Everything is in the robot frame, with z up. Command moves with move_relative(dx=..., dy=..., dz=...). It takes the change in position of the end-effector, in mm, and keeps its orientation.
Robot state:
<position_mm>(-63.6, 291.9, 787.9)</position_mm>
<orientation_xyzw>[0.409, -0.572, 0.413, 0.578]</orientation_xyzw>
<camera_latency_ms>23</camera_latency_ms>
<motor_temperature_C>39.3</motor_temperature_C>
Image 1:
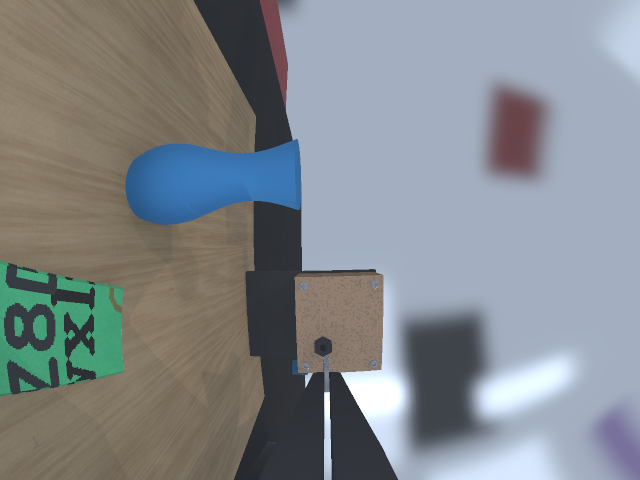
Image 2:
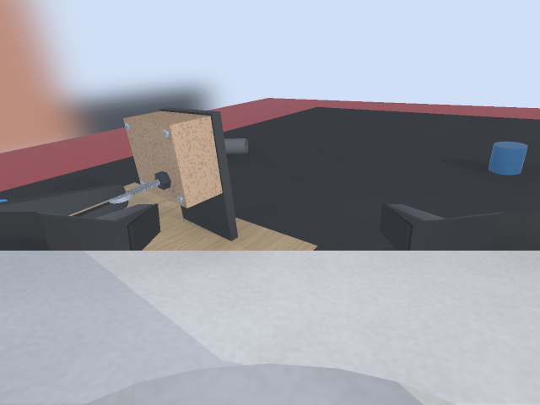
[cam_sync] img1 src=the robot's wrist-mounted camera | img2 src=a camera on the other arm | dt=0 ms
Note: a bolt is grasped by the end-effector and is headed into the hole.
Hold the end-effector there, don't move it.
move_relative(dx=0.0, dy=0.0, dz=0.0)
